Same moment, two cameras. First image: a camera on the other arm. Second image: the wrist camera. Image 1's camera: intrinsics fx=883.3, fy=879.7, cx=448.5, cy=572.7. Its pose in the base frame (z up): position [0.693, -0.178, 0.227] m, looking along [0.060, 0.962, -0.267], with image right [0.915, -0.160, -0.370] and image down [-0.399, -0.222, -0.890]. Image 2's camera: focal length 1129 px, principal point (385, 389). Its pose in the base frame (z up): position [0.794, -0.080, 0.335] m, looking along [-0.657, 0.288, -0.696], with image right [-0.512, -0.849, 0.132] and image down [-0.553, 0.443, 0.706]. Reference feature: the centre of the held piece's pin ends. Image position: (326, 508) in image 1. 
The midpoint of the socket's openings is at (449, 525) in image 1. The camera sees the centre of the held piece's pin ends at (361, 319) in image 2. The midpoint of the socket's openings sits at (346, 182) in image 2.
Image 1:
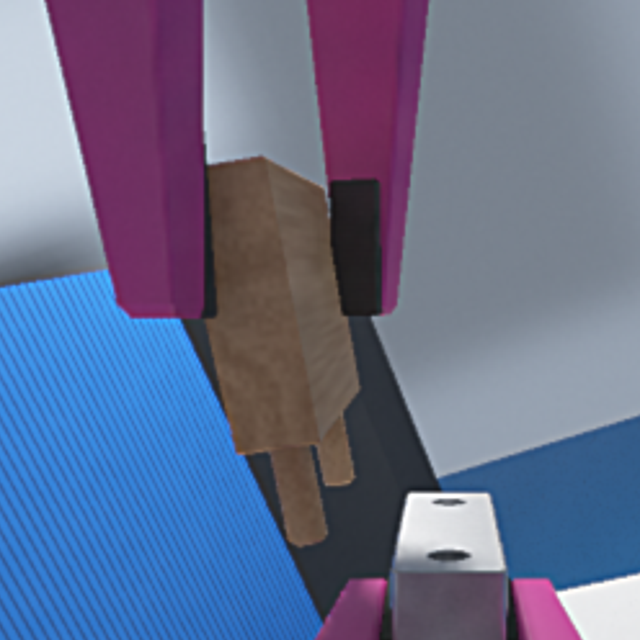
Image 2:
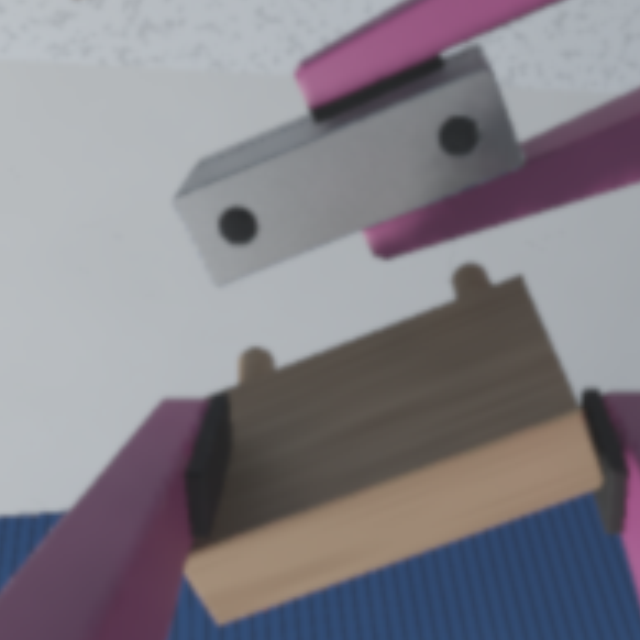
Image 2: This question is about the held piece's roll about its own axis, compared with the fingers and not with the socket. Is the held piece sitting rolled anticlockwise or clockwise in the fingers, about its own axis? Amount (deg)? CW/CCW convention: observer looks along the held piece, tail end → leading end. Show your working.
Across its leading end, its midline runs from (240, 366) to (485, 270)
Square in the fingers, that would run from (227, 327) to (492, 311)
So it's rolled about 20° anticlockwise
Final answer: 20 degrees anticlockwise
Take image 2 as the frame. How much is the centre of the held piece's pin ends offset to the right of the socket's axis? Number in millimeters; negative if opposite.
4.5
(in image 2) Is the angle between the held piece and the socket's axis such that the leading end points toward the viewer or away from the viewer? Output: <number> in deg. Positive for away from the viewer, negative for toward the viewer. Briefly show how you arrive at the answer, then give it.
Leading end at (361, 319)
50 mm back along its center line: (391, 520)
If it were straight, that would be at (348, 481)
The difference has a component of 37.1 px away from the viewer
At about 7.46 px/mm, that's 37.1 / 7.46 = 5.0 mm
Its tail end leans asin(5.0 / 50) = 6° that way, so its leading end points toward the viewer
Final answer: -6
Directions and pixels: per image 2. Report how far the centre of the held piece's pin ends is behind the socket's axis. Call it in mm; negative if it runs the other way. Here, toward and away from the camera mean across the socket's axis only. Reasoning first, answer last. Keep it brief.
Image 2: leading end at (361, 319), socket at (346, 182)
Image 1: leading end at (326, 508), socket at (449, 525)
Let g be the gap along the axis, d the offset away from image 2's camera, and s the offset to the right in image 2
s ≈ 4.5 mm
In image 2 it looks 20.3 mm out along the axis: 0.26 g + 0.96 d - 0.05 s = 20.3
In image 1 it looks 2.8 mm out along the axis: 0.97 g + 0.11 d - 0.21 s = 2.8
Solving: g = 1.5 mm, d = 21.0 mm
Final answer: 21.0
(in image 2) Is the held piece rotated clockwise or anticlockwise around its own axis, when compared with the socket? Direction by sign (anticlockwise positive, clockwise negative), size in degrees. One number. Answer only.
-1
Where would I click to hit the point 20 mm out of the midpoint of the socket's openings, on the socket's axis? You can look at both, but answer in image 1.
(449, 398)
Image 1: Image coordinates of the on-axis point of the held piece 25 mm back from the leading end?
(296, 355)
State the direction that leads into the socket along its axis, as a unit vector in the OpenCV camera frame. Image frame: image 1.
[0.00, 0.96, 0.29]
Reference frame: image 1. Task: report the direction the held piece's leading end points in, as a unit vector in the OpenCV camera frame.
[0.14, 0.93, 0.33]
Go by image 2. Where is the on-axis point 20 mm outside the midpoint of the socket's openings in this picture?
(340, 221)
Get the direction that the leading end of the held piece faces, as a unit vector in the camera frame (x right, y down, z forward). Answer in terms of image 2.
[-0.09, -0.52, 0.85]
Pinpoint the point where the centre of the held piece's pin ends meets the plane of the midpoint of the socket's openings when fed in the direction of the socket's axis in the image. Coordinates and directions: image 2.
(361, 316)
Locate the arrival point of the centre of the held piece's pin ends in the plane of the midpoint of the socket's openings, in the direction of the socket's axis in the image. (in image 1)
(326, 516)
